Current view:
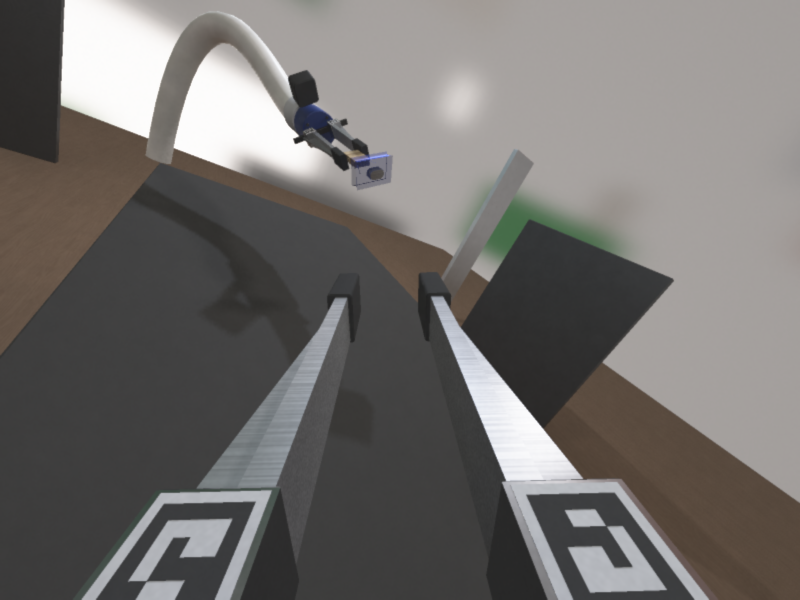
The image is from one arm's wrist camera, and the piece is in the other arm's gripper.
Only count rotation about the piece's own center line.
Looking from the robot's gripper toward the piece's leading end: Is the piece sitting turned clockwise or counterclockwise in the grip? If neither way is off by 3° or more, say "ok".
counterclockwise
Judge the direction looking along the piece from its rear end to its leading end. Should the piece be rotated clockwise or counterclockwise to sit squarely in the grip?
clockwise
